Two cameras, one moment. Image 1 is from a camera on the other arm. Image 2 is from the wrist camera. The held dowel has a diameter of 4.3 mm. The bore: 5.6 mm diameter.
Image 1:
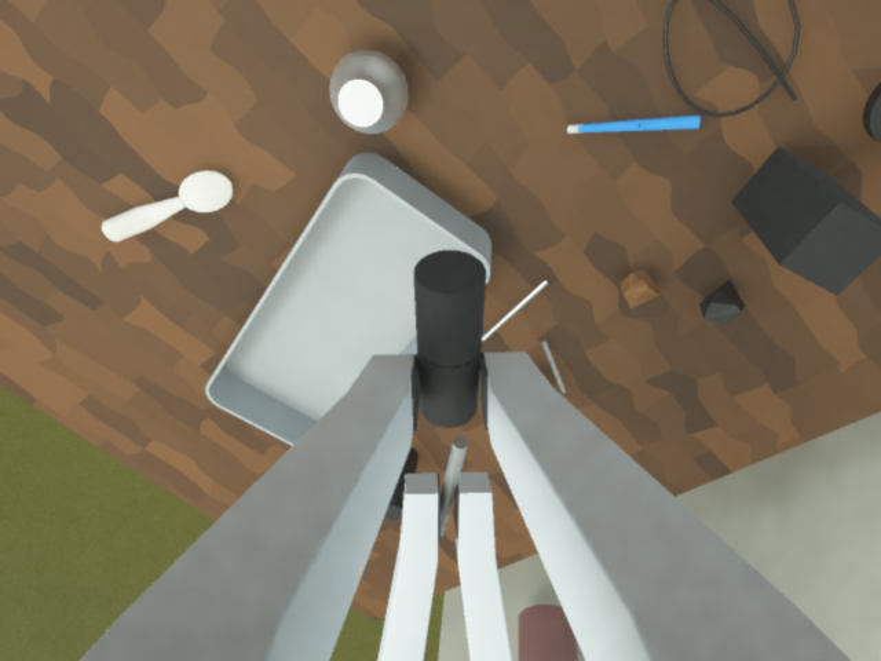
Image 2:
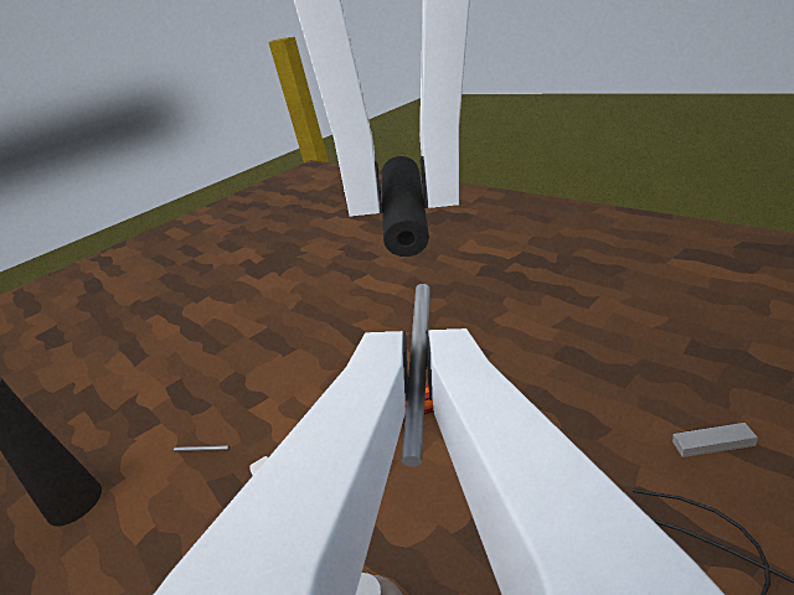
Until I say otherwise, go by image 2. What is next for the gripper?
Tilt the held dowel's back end 7 degrees to the right, pivoting on its tip. Shift the held dowel 3.5 mm to the left and 3.2 mm nearer to the camera. Then guide it straight in.
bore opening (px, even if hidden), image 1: (448, 405)
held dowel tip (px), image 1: (460, 442)
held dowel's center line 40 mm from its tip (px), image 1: (443, 510)
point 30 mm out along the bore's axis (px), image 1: (448, 468)
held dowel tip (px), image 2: (423, 289)
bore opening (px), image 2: (406, 239)
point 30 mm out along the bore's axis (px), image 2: (411, 302)
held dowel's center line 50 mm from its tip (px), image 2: (413, 439)
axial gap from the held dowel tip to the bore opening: 21.3 mm
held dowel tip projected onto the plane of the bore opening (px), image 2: (418, 246)
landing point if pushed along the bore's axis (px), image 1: (462, 394)
